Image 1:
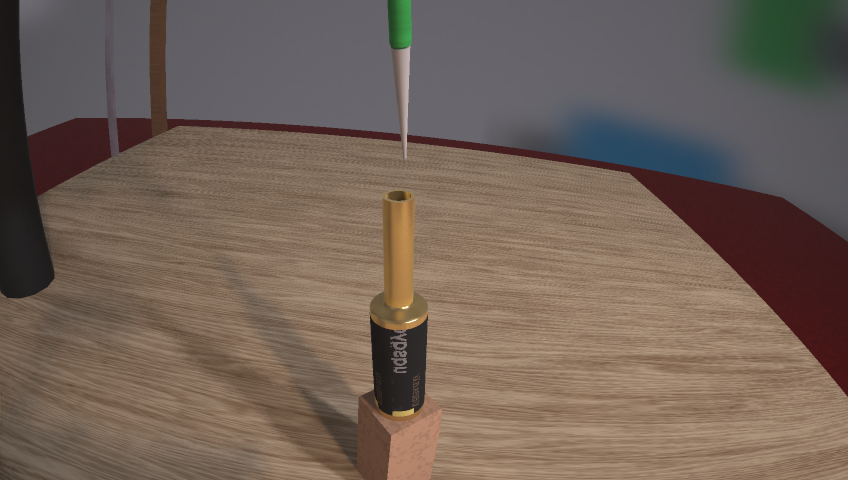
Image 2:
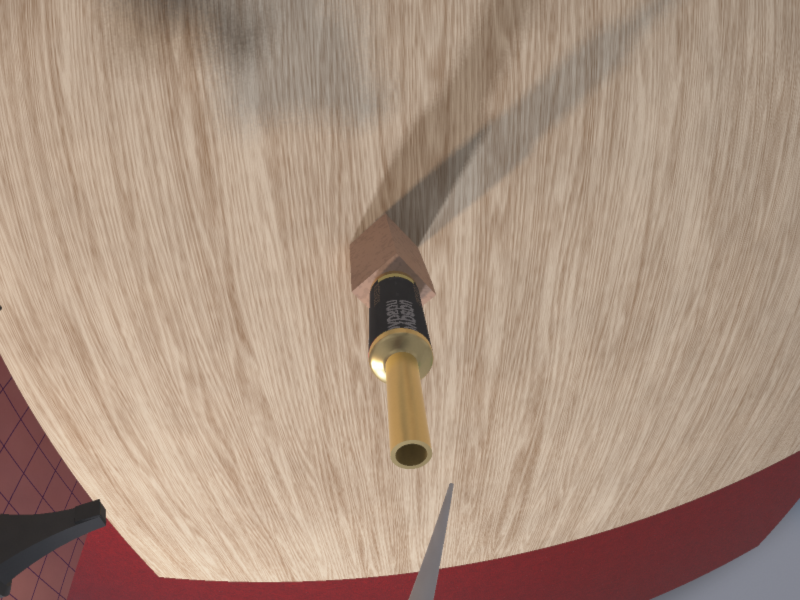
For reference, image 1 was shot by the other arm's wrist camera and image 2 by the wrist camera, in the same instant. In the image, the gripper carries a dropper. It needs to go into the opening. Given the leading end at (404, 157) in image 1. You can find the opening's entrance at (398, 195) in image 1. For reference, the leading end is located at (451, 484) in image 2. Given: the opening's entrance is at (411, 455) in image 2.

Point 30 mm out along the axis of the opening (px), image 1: (399, 116)
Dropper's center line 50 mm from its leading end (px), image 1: (400, 33)
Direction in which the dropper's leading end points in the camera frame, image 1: [0.01, 0.68, 0.73]
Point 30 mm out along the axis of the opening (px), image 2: (420, 541)
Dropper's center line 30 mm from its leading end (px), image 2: (427, 577)
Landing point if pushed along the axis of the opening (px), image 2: (445, 455)
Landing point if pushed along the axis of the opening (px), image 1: (404, 185)
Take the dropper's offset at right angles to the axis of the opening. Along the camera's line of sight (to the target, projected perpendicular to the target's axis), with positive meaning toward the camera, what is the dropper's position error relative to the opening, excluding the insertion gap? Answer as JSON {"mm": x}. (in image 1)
{"mm": -9.8}
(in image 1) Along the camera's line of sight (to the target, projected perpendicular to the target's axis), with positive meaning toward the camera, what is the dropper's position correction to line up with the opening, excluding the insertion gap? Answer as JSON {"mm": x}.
{"mm": 9.8}
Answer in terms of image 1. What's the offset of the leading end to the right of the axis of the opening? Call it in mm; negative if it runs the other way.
2.2
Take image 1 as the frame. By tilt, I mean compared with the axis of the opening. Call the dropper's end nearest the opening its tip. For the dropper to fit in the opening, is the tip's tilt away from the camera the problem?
Yes
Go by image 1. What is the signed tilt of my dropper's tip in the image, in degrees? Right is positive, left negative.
2°
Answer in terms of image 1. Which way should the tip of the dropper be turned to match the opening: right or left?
Left
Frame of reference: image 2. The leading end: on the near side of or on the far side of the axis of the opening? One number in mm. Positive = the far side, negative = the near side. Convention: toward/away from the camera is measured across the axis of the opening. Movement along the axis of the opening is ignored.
2.3
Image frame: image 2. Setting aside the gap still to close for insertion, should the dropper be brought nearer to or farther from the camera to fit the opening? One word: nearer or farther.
nearer
